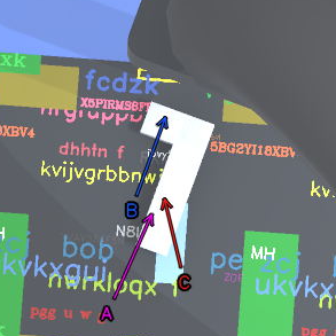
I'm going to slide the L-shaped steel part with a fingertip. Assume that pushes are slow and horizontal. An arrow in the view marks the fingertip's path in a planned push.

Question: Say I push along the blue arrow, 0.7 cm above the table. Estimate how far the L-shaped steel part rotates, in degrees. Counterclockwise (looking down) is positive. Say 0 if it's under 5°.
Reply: -9
